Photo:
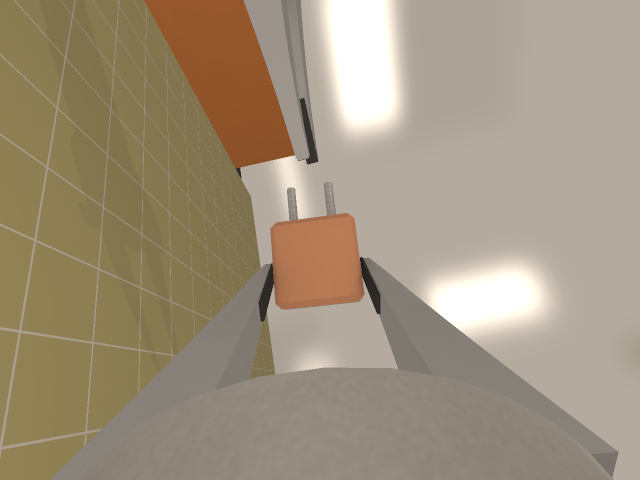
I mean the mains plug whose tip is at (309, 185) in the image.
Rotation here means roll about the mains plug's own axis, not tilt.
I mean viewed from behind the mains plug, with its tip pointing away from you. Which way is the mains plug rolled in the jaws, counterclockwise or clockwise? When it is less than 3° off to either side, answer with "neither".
counterclockwise

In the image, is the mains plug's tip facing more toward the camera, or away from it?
away
